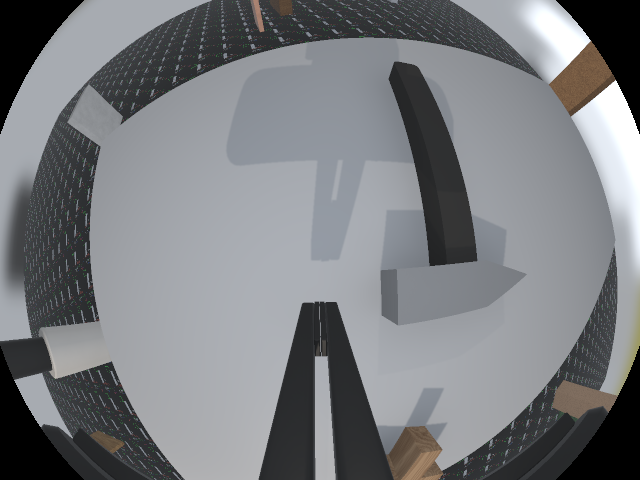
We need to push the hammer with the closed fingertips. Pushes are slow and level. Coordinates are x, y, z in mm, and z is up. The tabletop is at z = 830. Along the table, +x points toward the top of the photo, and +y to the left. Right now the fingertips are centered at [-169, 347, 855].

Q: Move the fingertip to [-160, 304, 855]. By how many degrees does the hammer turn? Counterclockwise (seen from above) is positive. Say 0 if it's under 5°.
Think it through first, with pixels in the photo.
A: The push goes from [319, 309] to [402, 288].
In the photo, it goes mostly right.
The center of mass is at [452, 270]. Projected to the push's height, it's at [462, 269].
The push's line passes through the center of mass.
Pushing right, through the center of mass, slides it with almost no turn.
Answer: 0

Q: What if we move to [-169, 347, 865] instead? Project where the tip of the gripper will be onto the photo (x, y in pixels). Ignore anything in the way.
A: [319, 313]

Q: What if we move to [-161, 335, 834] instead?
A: [340, 290]

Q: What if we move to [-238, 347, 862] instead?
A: [319, 426]

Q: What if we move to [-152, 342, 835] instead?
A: [327, 275]

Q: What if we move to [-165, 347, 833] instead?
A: [319, 296]
